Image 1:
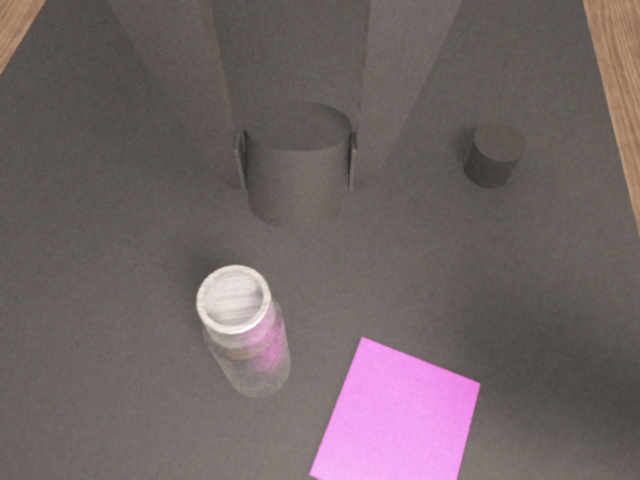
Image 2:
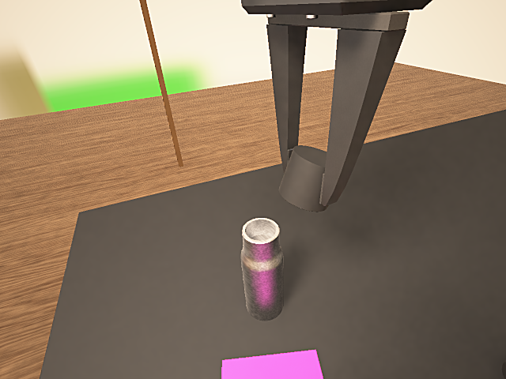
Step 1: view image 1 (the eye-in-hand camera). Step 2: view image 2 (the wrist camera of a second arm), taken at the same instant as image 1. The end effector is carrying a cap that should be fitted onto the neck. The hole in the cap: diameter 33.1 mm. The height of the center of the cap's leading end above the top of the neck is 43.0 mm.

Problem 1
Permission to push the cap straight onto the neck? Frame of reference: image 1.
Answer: No. Swing the cap's top 8 deg to the left and 18 deg toward the viewer, pivoting on its leading end. Move the cap 32 mm to the left and 14 mm toward the viewer. Then guide it straight on.
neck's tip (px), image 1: (233, 297)
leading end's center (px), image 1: (296, 200)
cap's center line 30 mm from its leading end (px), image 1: (298, 127)
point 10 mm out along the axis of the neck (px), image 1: (229, 287)
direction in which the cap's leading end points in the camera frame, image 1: [-0.05, 0.76, 0.65]
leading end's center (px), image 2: (303, 197)
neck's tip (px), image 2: (260, 229)
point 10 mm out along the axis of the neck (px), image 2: (260, 220)
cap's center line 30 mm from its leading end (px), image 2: (319, 158)
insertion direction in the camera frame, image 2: [0.06, 0.83, 0.56]
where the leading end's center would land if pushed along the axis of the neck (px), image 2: (300, 241)
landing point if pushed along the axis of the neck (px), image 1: (300, 254)
